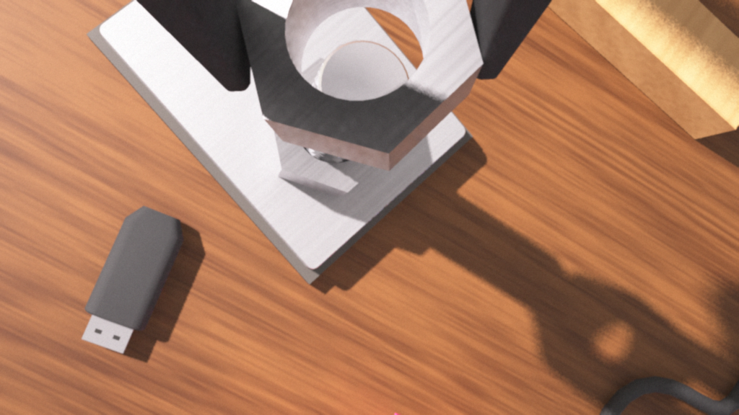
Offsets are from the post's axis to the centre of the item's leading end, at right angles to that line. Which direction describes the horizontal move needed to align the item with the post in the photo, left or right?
Right
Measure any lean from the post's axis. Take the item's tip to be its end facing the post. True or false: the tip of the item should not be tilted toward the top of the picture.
False
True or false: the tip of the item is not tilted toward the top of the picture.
True
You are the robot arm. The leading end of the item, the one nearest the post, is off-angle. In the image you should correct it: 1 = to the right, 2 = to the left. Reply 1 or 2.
2
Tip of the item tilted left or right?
Right
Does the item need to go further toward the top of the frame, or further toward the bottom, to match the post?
Further toward the top
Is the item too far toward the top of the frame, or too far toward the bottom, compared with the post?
Too far toward the bottom
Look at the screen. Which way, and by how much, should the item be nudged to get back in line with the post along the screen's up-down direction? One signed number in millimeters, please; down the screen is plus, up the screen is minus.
-2.5 mm
